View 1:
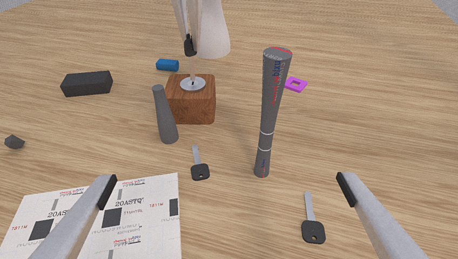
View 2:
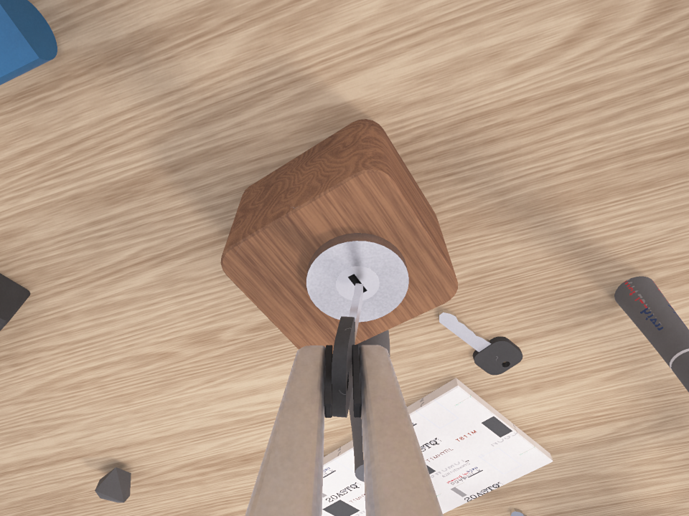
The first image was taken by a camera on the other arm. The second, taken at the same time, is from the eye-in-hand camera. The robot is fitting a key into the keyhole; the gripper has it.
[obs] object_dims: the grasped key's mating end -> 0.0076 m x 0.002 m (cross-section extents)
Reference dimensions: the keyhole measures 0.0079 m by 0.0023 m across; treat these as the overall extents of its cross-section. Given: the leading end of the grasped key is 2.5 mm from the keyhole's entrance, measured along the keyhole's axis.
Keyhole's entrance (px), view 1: [192, 83]
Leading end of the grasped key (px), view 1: [193, 81]
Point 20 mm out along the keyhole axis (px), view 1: [191, 68]
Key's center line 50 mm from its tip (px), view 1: [190, 39]
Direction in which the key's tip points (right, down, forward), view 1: [0.00, 0.87, 0.50]
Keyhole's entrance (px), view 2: [357, 283]
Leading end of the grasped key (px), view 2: [359, 287]
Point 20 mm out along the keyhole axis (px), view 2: [359, 328]
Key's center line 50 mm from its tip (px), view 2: [339, 390]
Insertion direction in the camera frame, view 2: [-0.01, -0.57, 0.82]
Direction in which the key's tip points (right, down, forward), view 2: [0.11, -0.39, 0.92]
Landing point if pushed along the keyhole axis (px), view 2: [359, 282]
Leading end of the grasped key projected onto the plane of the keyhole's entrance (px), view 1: [193, 83]
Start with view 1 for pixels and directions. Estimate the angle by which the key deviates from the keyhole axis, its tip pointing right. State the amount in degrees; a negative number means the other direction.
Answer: -3
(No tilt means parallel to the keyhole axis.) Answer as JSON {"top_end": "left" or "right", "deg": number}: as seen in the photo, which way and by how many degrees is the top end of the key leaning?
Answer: {"top_end": "right", "deg": 3}
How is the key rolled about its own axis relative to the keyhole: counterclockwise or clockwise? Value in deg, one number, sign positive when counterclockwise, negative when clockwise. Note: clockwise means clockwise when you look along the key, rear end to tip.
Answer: -32
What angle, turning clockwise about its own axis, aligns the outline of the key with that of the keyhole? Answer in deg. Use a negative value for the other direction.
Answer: -32
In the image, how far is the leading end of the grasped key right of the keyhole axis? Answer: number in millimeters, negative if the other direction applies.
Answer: 0.9
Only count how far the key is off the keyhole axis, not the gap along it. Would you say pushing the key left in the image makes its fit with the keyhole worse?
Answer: No
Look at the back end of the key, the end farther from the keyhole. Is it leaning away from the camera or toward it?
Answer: Away
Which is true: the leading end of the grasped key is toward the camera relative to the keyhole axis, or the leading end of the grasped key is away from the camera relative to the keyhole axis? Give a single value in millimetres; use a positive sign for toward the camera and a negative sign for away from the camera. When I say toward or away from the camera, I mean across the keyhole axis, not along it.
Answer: 0.0
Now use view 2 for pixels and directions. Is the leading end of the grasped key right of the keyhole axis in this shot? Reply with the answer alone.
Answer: Yes
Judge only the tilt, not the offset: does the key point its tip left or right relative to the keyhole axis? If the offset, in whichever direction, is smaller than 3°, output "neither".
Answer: Right
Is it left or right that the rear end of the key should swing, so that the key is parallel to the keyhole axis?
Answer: Right
